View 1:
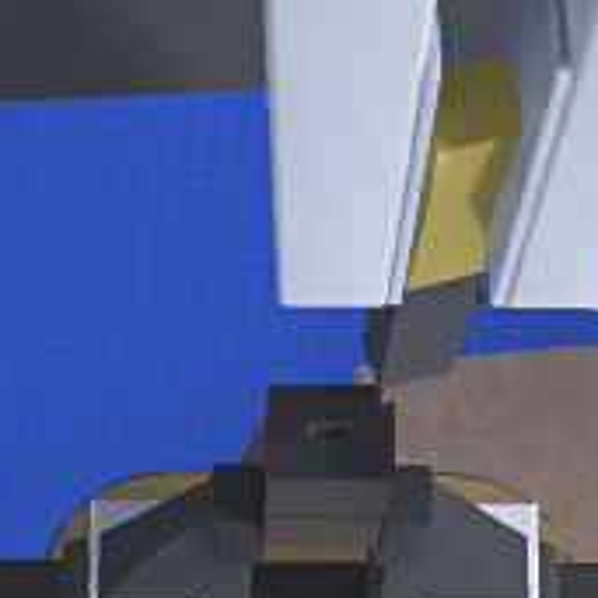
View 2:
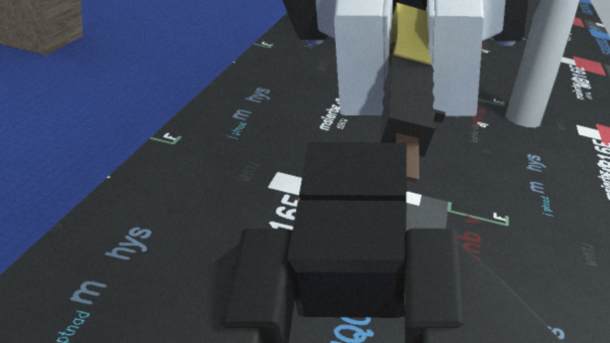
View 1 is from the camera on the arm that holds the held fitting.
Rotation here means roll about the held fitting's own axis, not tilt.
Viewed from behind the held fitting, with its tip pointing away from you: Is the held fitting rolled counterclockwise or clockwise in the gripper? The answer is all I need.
counterclockwise
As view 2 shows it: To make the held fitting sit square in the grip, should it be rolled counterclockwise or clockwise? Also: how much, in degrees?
counterclockwise, 16.1°
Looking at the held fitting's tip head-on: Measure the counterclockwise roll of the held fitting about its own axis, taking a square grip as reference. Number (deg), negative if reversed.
-16.1
